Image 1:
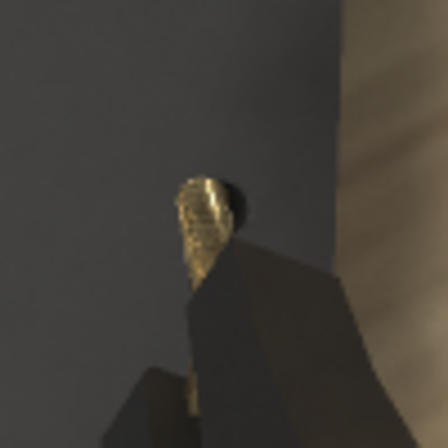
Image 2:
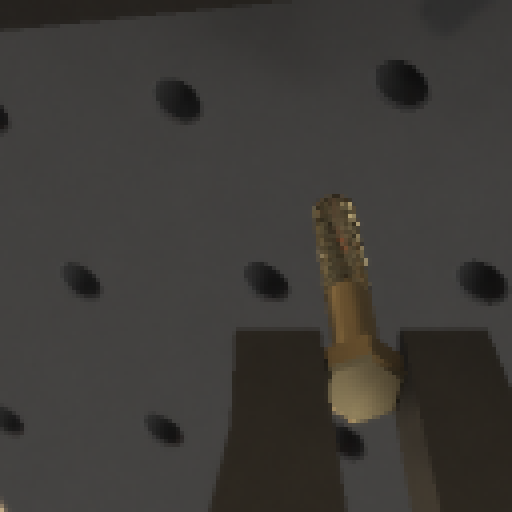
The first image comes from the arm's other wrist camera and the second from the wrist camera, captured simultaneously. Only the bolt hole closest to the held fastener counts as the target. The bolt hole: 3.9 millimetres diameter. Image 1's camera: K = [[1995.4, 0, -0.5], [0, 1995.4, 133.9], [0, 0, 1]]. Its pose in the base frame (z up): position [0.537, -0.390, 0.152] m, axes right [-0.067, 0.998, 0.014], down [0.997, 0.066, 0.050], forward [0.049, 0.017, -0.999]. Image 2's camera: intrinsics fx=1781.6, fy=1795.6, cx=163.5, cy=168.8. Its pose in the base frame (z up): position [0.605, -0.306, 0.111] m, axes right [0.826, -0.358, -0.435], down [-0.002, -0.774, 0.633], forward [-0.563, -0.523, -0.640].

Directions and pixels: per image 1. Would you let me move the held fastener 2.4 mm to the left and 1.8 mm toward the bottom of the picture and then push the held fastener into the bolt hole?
Not yet. That move goes the wrong way. Swing the held fastener's rear end 29° toward the top of the picture, pivoting on its leading end. Shift the held fastener 2.4 mm to the right and 1.8 mm toward the bottom of the picture. Then slide it straight in.

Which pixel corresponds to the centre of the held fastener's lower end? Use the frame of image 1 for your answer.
[201, 196]

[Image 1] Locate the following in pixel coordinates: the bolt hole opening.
[219, 210]

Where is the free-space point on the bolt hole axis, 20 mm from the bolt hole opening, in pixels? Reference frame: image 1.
[263, 242]

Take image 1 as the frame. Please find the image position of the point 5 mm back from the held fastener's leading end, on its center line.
[209, 243]

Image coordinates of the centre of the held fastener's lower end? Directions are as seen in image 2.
[333, 211]

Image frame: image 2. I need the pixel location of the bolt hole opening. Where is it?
[400, 85]

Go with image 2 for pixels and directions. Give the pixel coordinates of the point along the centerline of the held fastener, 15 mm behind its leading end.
[356, 348]

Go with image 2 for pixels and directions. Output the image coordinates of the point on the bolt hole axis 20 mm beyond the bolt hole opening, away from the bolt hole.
[289, 277]

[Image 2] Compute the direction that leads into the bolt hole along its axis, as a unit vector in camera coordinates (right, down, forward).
[0.43, -0.63, 0.64]

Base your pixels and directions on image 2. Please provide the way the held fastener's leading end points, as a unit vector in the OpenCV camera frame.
[-0.01, -0.53, 0.85]

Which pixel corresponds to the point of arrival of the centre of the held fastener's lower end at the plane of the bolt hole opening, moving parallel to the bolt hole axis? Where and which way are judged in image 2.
[389, 114]

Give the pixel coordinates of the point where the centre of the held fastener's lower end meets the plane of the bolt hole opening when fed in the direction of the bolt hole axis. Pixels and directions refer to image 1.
[182, 183]
